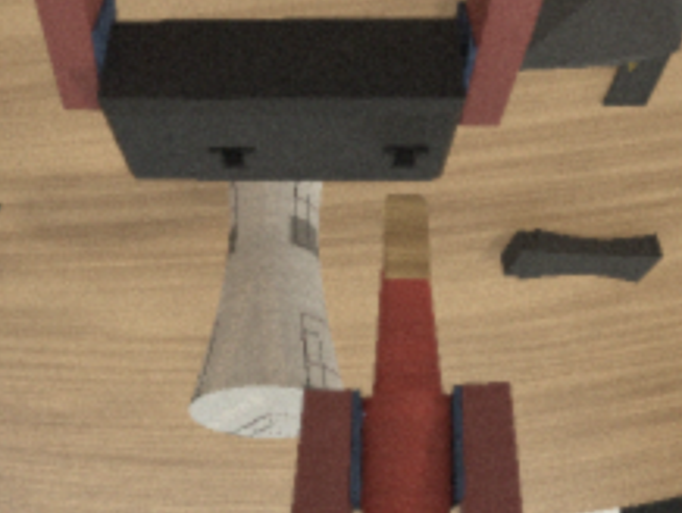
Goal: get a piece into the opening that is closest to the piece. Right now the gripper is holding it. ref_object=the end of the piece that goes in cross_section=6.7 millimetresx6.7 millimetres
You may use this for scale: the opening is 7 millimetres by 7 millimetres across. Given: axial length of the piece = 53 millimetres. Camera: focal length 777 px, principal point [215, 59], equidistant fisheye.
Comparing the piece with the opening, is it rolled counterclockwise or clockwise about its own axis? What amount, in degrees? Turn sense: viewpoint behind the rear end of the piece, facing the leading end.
Hard to tell from this view: probably between 16 degrees clockwise and 19 degrees counterclockwise. I'd look again from closer, or from another side.
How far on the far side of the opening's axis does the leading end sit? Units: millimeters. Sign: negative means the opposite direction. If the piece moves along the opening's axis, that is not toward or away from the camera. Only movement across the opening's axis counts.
3.0
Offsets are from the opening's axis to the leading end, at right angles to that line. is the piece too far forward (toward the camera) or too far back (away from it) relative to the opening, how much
too far back, 3.0 mm
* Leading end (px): [401, 200]
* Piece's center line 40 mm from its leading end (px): [406, 458]
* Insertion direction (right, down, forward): [0.07, -0.83, 0.56]
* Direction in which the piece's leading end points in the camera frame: [0.07, -0.83, 0.56]
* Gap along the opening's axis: 5.9 mm
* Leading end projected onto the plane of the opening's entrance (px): [399, 166]
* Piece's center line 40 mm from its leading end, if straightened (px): [406, 458]
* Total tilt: 0 degrees
